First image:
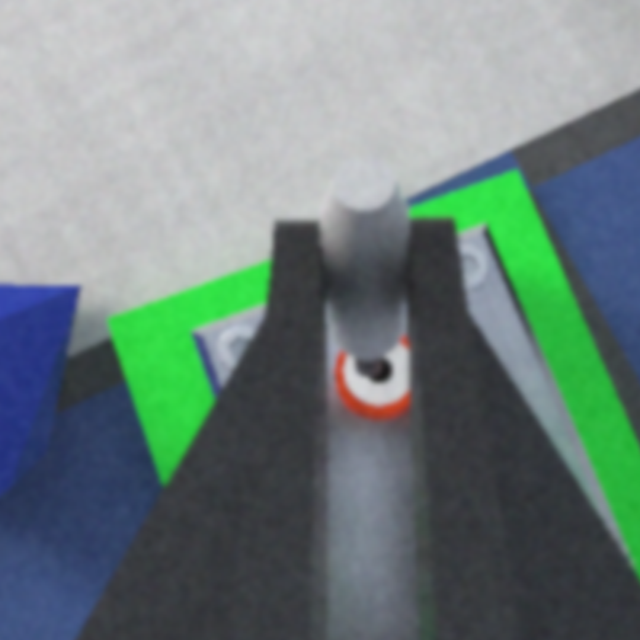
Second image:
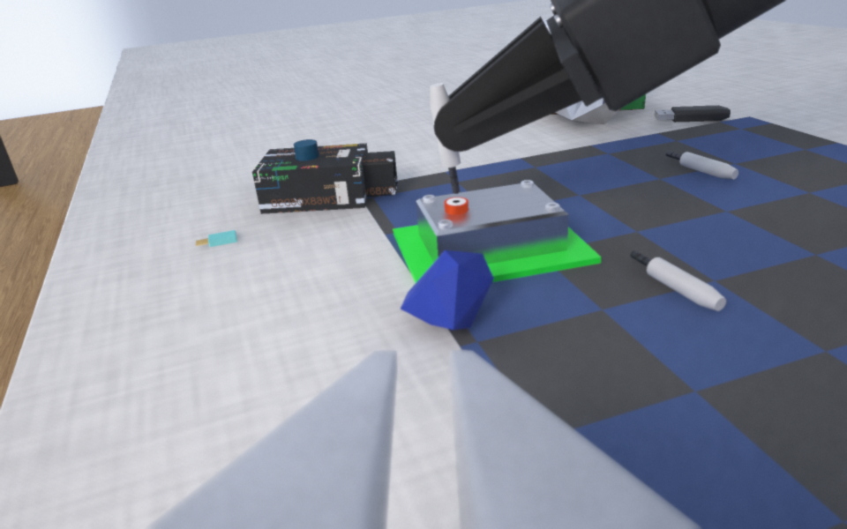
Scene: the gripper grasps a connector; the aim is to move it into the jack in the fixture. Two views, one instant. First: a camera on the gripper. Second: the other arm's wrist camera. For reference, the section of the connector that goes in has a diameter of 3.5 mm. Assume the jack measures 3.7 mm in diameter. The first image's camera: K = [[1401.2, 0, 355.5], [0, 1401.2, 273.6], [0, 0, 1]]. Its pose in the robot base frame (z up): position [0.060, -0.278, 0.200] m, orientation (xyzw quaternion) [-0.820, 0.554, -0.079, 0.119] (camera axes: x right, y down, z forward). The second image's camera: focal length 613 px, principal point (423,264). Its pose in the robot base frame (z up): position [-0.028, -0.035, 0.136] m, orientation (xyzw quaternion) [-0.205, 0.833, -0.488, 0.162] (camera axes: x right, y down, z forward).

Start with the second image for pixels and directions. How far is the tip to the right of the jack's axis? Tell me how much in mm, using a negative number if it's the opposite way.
0.4
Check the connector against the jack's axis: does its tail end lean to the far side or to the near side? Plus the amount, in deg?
0°
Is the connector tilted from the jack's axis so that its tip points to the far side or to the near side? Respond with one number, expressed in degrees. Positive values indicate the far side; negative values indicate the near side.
0
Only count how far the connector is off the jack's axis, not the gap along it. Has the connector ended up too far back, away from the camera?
No
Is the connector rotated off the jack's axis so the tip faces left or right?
right
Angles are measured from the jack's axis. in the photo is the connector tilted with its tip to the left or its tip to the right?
right
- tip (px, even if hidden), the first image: (367,366)
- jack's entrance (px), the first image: (379,370)
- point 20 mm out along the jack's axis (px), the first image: (381,331)
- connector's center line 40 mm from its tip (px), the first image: (364,225)
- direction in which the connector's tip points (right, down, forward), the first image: [0.01, 0.40, 0.92]
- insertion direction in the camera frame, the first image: [0.00, 0.28, 0.96]
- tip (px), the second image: (456,193)
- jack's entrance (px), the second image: (456,201)
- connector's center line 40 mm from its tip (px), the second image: (440,106)
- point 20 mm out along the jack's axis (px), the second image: (454,160)
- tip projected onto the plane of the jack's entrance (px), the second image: (457,202)
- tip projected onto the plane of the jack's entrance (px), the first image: (367,374)
